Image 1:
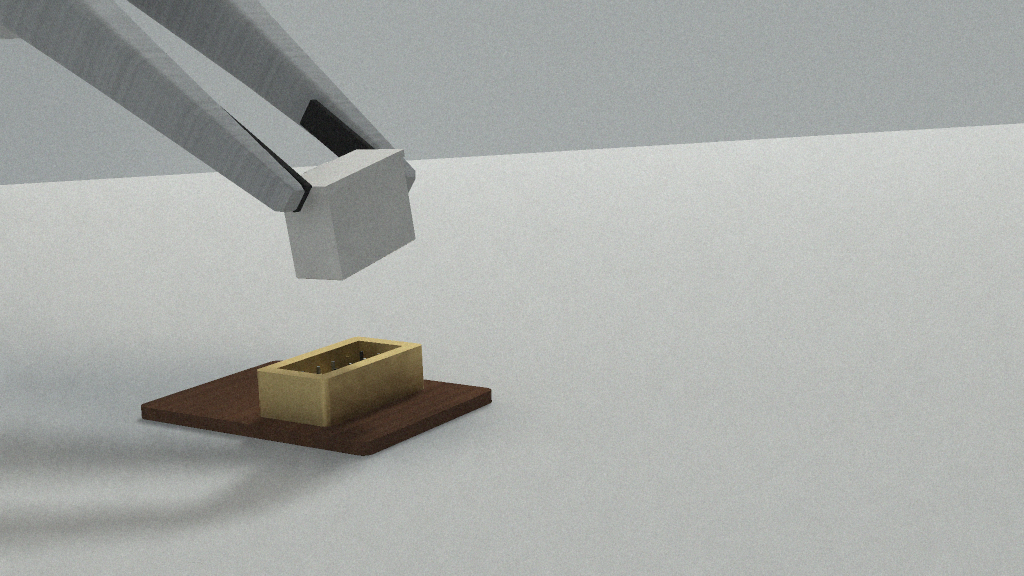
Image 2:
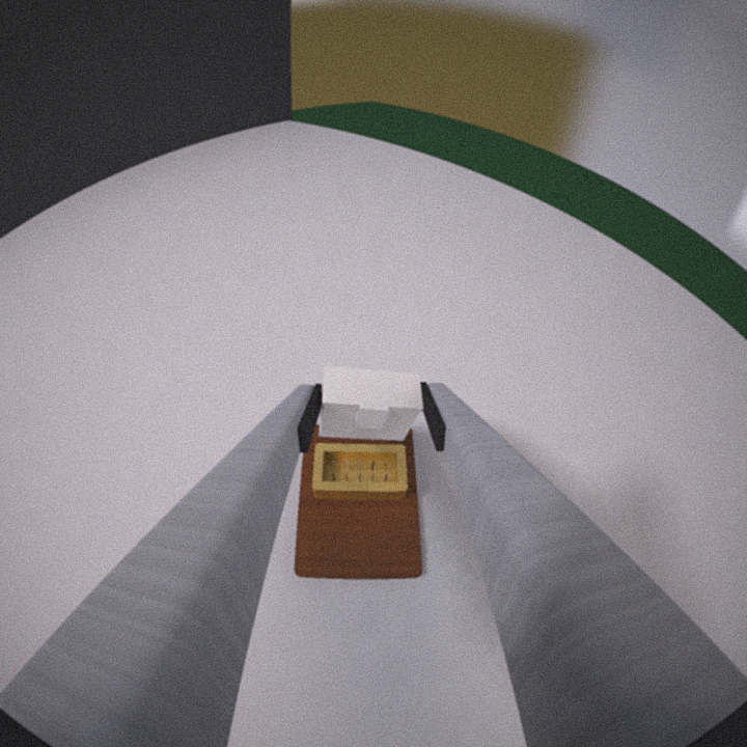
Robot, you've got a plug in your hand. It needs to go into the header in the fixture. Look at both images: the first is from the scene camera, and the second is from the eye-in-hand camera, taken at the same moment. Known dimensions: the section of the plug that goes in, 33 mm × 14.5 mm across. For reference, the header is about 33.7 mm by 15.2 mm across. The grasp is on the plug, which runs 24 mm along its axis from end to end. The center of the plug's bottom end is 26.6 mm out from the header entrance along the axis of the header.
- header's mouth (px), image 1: (341, 356)
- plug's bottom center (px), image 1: (357, 258)
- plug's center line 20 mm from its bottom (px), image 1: (344, 183)
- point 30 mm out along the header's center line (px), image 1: (334, 244)
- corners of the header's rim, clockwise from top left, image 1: (276, 368), (358, 340), (403, 345), (322, 374)
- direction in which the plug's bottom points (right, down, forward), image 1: [0.14, 0.94, 0.30]
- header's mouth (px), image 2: (360, 466)
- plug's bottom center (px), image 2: (361, 422)
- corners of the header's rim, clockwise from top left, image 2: (323, 451), (396, 452), (398, 482), (321, 481)
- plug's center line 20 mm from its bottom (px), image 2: (371, 394)
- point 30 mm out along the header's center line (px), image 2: (362, 434)
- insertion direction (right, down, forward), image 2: [-0.06, 0.63, 0.77]
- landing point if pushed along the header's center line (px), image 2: (359, 452)
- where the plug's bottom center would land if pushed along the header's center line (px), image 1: (363, 359)

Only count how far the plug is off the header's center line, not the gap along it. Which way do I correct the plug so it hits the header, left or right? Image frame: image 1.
left

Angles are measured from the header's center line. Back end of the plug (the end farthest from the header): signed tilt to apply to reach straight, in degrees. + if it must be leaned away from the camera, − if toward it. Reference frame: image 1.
6°

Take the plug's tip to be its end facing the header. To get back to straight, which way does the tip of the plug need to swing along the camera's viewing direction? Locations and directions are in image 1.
Toward the camera

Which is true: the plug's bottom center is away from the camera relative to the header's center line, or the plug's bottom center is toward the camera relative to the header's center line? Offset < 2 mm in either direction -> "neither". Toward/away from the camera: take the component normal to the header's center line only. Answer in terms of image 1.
toward

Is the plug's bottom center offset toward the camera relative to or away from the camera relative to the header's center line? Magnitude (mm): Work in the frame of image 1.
toward, 4.3 mm

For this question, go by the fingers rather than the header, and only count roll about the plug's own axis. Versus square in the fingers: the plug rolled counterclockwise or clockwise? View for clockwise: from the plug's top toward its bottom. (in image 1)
counterclockwise

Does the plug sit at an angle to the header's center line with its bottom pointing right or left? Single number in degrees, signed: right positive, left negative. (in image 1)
6

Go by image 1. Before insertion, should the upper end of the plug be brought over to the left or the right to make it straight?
right
